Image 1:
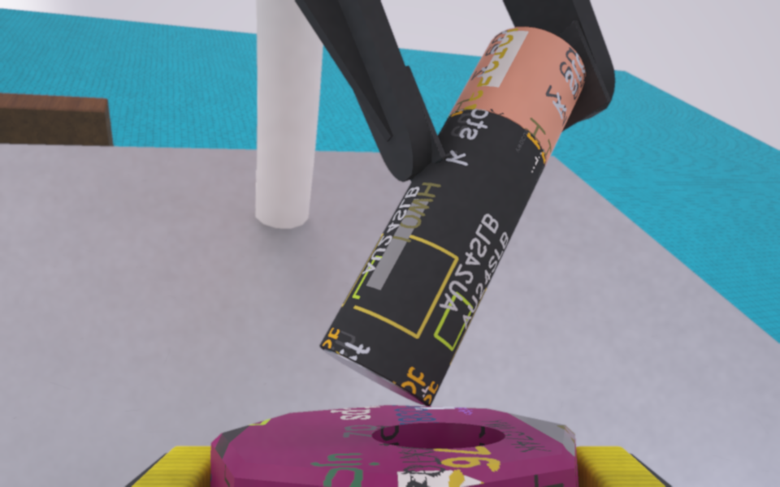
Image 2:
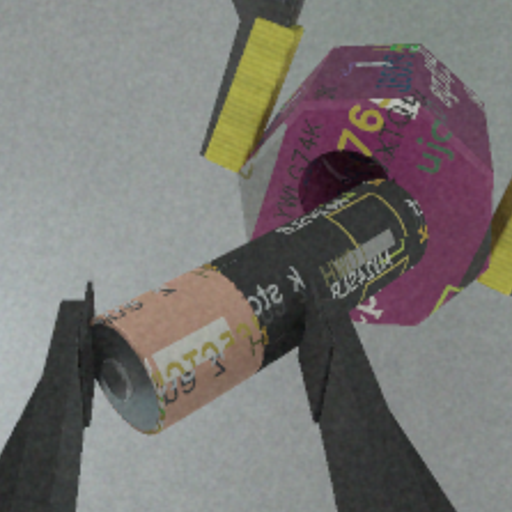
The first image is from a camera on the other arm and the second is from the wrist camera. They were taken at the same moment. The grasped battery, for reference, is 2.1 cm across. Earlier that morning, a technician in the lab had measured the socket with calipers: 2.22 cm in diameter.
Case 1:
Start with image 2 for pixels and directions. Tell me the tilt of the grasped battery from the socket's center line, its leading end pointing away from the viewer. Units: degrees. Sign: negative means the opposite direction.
-4
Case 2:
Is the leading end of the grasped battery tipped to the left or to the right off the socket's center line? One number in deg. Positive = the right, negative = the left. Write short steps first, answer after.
Leading end at (388, 225)
50 mm back along its center line: (216, 326)
If it were straight, that would be at (355, 379)
The difference has a component of 151.0 px to the left
At about 6.11 px/mm, that's 151.0 / 6.11 = 24.7 mm
Its tail end leans asin(24.7 / 50) = 30° that way, so its leading end points to the right
Answer: 30
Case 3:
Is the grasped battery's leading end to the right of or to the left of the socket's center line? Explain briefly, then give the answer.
Leading end at (388, 225), socket at (345, 194)
Gap along the axis ≈ 9.5 mm
Pushed straight in, it lands at (391, 204)
Its miss has a component of 47.4 px to the right
Scale that way ≈ 4.35 px/mm
Offset = 47.4 / 4.35 = 10.9 mm
Answer: Right
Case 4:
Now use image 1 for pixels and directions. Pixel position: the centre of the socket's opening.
(437, 434)
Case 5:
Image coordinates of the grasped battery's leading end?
(373, 377)
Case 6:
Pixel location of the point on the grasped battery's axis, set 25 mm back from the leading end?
(438, 251)
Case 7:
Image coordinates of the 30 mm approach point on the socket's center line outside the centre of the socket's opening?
(432, 257)
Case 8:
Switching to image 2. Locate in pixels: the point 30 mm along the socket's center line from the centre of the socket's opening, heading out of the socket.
(322, 264)
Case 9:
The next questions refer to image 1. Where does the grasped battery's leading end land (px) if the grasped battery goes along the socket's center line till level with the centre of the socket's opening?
(373, 437)
